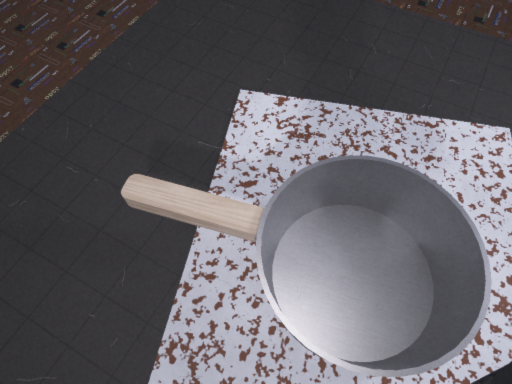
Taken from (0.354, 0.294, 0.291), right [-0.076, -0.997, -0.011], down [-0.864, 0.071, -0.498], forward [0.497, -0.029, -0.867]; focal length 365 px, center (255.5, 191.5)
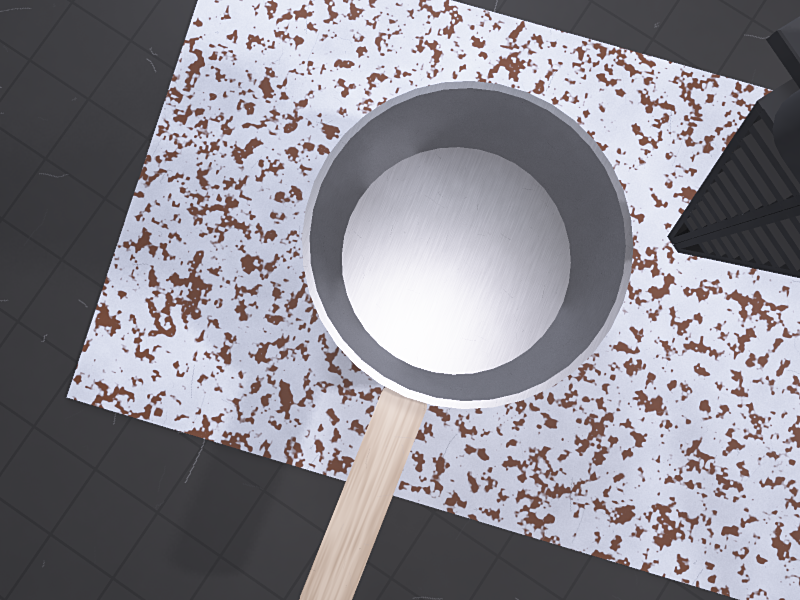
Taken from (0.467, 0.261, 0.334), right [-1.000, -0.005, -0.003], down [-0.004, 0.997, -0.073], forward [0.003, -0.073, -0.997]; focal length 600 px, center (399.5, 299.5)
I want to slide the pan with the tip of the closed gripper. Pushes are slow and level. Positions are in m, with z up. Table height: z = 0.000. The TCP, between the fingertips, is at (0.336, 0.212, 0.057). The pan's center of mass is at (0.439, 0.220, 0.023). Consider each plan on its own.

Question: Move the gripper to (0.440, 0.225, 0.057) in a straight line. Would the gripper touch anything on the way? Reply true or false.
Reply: true

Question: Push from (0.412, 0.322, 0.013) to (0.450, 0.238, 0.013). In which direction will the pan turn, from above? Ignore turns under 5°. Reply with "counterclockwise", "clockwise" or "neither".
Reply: clockwise

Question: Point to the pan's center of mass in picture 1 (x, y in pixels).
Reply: (348, 265)

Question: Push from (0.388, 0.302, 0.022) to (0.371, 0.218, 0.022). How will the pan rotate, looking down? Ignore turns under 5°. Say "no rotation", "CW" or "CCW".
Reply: CCW

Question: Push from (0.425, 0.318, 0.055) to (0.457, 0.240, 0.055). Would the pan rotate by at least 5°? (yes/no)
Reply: yes

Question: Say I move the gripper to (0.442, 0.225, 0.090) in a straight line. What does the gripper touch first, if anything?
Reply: Nothing

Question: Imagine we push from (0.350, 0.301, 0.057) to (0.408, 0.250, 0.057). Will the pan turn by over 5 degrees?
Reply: No.

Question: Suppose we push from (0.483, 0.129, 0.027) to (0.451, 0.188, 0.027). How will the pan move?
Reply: It slides along with almost no turn.

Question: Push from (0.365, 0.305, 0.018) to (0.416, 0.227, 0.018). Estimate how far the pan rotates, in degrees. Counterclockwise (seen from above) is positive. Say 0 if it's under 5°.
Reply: 8

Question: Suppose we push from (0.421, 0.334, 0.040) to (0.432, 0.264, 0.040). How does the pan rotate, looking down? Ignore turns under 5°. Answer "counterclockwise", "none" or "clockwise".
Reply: none

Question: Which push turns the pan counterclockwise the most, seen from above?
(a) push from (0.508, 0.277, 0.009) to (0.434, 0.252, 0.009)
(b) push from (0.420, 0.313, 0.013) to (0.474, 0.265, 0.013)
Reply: (a)

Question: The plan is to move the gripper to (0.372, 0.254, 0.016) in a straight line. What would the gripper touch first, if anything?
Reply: The pan

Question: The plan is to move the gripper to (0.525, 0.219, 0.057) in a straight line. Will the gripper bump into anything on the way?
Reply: Yes.
